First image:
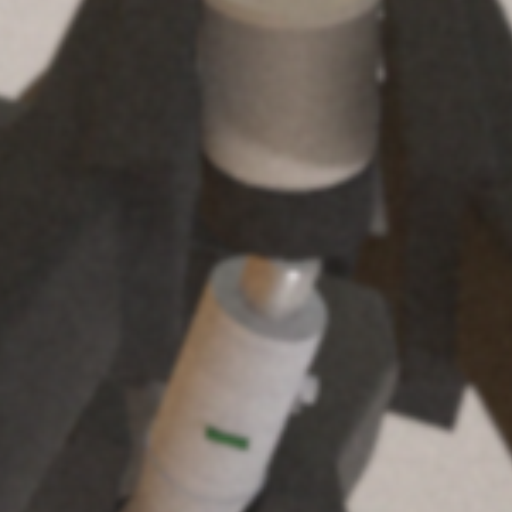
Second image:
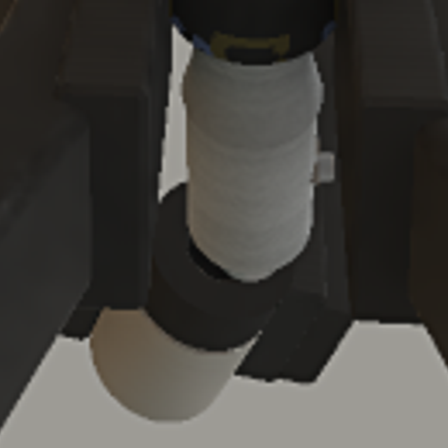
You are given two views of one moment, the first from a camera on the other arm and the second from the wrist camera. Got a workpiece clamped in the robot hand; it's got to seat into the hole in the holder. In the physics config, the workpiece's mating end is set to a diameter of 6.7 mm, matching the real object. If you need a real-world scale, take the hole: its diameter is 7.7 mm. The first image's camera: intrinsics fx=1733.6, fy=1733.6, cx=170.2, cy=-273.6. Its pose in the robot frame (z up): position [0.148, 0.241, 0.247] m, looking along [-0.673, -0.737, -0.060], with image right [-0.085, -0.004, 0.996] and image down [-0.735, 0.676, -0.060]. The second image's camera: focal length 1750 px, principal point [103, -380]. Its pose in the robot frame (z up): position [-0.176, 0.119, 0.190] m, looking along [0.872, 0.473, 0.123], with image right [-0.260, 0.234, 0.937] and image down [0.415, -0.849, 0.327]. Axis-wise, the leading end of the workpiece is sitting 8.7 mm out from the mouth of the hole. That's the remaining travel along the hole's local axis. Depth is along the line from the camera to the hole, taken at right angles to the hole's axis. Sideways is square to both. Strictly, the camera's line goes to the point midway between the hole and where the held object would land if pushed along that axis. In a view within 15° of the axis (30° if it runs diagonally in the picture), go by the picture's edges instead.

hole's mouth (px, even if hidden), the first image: [288, 208]
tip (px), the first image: [288, 251]
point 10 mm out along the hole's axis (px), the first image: [287, 299]
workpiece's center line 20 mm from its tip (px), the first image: [224, 408]
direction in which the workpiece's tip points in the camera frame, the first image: [0.30, -0.89, -0.33]
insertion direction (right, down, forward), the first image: [-0.01, -0.94, -0.33]
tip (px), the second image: [248, 251]
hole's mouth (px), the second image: [222, 246]
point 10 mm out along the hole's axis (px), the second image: [253, 194]
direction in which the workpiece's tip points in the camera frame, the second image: [0.04, 0.78, 0.62]
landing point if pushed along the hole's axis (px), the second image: [221, 294]
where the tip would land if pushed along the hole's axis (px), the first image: [289, 174]
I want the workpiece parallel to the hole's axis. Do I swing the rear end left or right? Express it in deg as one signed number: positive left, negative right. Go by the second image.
-16
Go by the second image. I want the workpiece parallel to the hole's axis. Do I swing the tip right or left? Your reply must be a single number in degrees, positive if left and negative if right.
16
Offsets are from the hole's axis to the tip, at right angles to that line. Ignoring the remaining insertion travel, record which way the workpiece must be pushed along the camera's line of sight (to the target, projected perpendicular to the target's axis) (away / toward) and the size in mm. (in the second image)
Away, 4.9 mm
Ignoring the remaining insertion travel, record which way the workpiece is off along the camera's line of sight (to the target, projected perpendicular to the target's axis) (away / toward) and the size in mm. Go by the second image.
Toward, 4.9 mm
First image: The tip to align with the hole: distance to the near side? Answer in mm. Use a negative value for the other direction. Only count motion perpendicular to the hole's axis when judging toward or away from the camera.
5.5
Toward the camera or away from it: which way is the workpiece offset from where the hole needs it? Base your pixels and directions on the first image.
Away
